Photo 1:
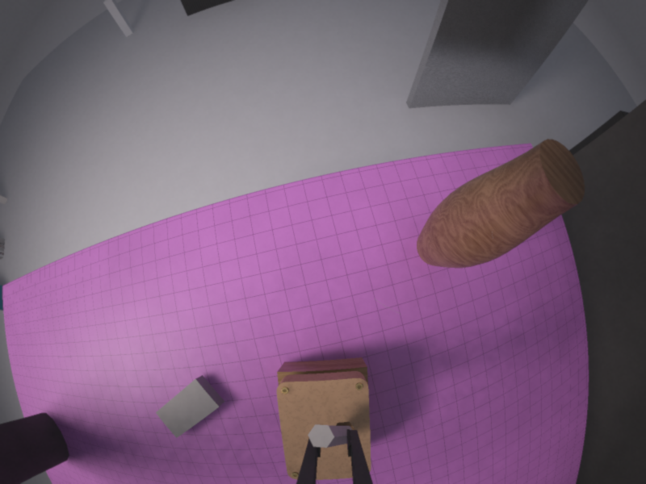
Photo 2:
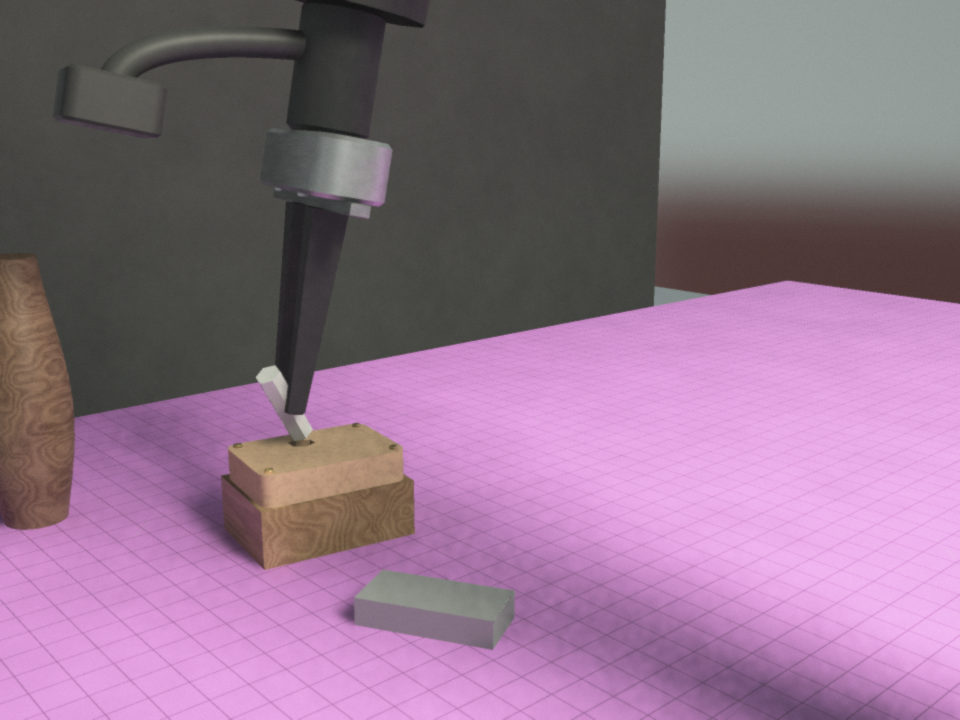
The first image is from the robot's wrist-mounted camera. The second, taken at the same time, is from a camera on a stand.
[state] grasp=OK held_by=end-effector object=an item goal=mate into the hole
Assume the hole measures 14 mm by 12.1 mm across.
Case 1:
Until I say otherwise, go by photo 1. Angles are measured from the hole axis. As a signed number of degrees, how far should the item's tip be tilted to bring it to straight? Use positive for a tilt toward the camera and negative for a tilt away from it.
+30°

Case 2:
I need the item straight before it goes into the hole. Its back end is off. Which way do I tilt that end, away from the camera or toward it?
Away from the camera.

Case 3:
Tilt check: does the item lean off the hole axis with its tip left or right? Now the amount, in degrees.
right, 14°
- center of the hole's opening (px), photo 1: [343, 430]
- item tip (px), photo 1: [344, 434]
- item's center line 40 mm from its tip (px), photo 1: [323, 435]
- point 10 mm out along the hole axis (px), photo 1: [344, 437]
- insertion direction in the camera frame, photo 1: [0.02, 0.21, 0.98]
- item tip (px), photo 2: [301, 432]
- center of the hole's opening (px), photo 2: [301, 442]
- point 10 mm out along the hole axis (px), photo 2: [300, 424]
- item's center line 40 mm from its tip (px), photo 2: [270, 379]
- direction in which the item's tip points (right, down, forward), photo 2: [0.26, 0.70, 0.66]
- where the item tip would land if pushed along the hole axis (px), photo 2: [301, 442]
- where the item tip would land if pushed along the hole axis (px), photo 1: [344, 430]
